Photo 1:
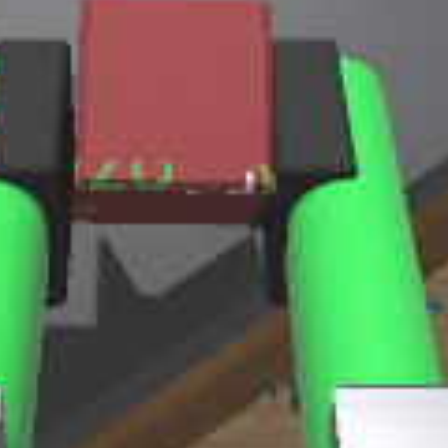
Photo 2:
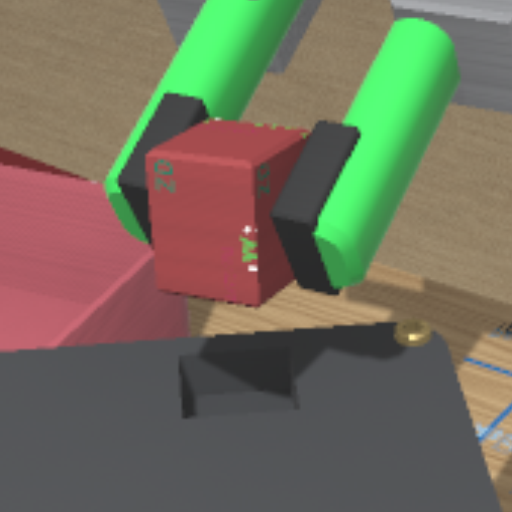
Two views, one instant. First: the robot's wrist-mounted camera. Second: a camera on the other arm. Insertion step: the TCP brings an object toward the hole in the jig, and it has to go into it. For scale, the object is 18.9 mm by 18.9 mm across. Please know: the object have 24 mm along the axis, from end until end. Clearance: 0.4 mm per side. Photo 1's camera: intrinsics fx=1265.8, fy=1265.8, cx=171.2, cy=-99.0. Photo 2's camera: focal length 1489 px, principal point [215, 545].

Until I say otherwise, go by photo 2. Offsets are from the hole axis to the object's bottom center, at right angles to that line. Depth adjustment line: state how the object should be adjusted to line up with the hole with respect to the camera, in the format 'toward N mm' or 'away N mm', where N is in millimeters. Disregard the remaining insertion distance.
away 1.0 mm
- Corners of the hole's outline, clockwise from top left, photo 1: [63, 170], [191, 90], [278, 215], [146, 303]
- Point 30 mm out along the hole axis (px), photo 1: [170, 114]
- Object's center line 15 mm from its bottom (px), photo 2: [231, 192]
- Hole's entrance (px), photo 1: [170, 192]
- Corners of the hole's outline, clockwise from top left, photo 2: [178, 355], [289, 346], [300, 409], [182, 418]
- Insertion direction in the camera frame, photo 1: [0.00, 0.48, 0.88]
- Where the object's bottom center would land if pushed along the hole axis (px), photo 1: [160, 189]
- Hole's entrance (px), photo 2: [237, 381]

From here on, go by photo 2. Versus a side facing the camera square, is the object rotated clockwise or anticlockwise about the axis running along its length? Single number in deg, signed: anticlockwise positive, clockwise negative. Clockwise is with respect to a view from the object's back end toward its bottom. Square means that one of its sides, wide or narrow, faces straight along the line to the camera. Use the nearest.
-31.1

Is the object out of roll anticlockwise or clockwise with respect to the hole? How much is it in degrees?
33.2° clockwise

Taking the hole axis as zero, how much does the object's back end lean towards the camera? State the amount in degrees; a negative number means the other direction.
-7.8
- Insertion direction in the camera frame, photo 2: [0.06, 0.77, 0.64]
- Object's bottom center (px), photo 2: [237, 281]
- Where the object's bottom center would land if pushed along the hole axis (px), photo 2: [242, 384]
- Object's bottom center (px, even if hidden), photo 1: [159, 139]

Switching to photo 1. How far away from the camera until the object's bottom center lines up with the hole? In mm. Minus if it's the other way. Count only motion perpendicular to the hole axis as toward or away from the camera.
-0.4
